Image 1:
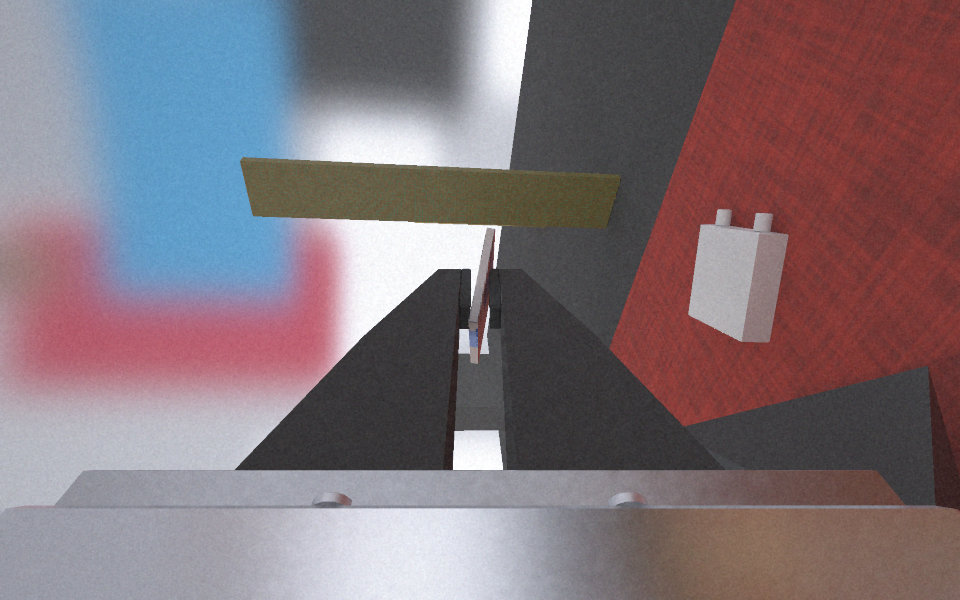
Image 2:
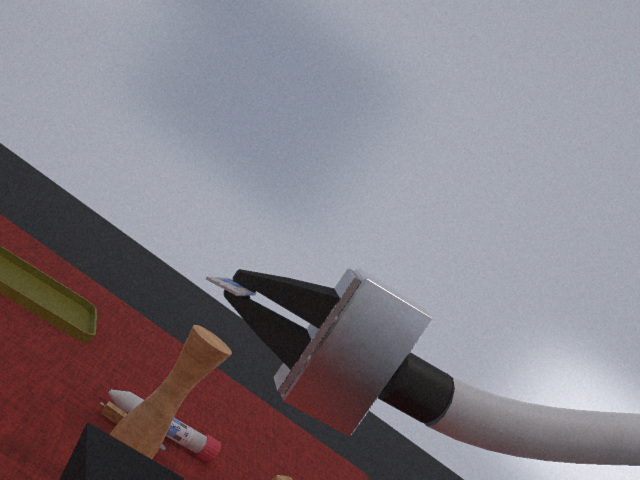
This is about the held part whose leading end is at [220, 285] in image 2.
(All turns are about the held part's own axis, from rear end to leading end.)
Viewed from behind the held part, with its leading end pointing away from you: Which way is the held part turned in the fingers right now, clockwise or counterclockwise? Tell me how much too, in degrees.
clockwise, 10°

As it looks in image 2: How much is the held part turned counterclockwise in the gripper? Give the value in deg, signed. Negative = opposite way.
10
